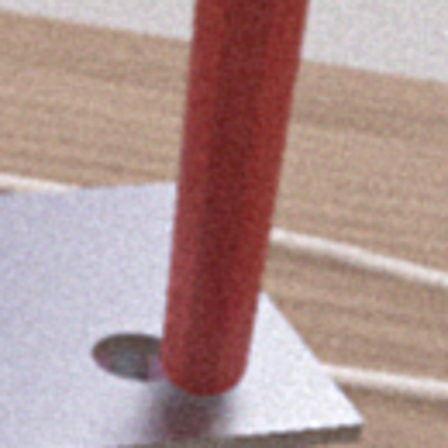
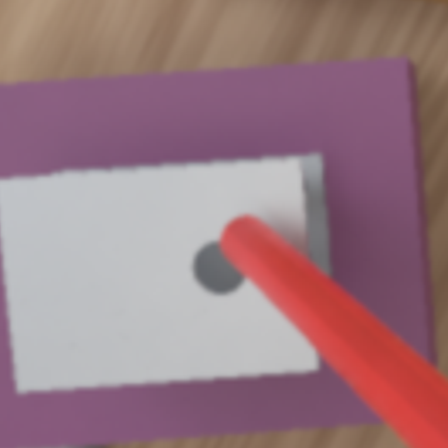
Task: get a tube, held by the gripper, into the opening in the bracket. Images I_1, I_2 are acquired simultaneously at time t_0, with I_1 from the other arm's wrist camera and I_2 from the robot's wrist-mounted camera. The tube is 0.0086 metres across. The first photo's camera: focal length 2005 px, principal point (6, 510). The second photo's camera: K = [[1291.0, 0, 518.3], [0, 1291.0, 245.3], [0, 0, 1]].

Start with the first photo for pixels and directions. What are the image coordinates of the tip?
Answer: (204, 358)

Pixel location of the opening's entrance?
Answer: (138, 356)

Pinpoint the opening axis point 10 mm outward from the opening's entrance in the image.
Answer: (150, 266)

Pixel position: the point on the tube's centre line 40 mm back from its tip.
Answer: (241, 79)

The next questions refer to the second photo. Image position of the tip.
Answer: (245, 239)

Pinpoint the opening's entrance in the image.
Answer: (220, 267)

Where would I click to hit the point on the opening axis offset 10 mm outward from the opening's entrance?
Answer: (208, 274)

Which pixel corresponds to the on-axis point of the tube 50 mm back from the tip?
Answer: (343, 332)

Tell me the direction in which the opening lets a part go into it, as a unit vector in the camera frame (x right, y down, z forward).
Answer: [-0.04, -0.10, 0.99]

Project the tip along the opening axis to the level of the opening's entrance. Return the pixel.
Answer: (247, 238)

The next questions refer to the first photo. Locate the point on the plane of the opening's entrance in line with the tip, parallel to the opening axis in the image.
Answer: (201, 379)

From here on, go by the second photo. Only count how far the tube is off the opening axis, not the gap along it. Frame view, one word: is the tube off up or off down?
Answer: up

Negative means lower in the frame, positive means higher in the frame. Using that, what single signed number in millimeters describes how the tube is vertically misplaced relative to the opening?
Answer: +5.0 mm

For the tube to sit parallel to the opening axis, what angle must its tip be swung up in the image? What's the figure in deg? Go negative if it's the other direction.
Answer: -10

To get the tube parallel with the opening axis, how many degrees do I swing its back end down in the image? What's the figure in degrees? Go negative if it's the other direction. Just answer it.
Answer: -10

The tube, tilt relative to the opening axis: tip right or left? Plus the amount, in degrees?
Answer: Left, 24 degrees
